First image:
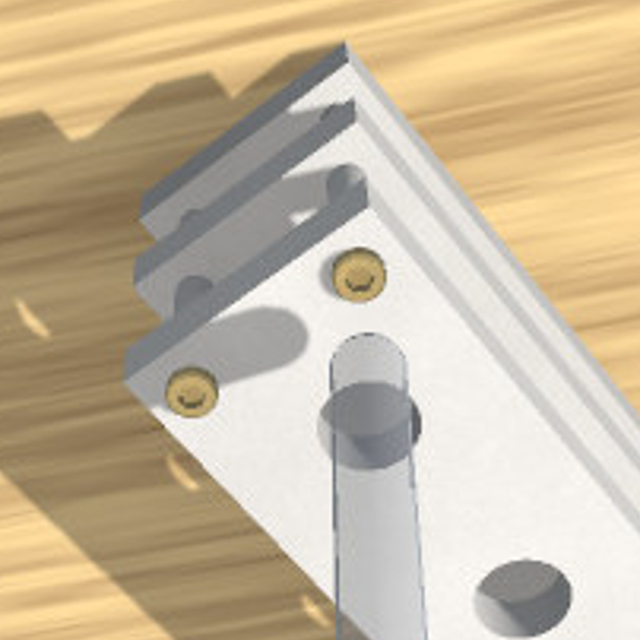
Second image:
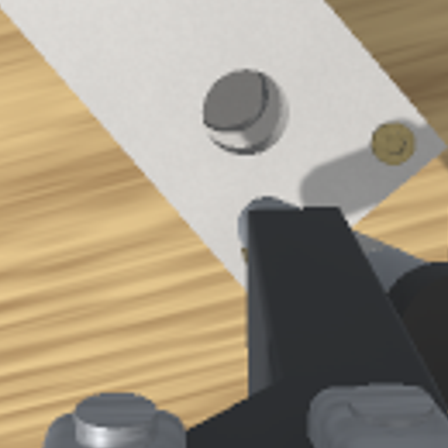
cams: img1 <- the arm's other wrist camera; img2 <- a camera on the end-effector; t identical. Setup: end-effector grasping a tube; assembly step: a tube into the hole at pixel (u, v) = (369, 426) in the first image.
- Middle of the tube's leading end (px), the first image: [367, 361]
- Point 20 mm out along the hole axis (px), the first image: [380, 525]
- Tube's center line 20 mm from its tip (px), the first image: [373, 481]
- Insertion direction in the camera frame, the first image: [0.00, -0.56, 0.83]
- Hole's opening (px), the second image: [245, 112]
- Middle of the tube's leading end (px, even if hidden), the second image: [266, 226]
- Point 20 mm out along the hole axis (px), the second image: [262, 131]
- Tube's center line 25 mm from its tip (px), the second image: [297, 244]
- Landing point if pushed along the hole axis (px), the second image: [257, 212]
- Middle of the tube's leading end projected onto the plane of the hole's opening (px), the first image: [362, 316]
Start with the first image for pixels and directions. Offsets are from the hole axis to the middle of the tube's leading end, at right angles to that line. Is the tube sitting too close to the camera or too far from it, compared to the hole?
Too close
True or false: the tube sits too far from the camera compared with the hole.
False
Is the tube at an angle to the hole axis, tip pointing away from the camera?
No
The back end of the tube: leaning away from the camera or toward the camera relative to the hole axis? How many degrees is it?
6° away
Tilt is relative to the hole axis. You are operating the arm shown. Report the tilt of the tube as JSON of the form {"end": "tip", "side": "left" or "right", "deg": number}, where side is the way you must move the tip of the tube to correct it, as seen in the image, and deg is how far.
{"end": "tip", "side": "left", "deg": 2}
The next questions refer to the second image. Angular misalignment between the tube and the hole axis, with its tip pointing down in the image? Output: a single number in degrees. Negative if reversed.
6
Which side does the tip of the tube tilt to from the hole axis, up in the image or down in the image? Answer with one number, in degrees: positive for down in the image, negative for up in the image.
6
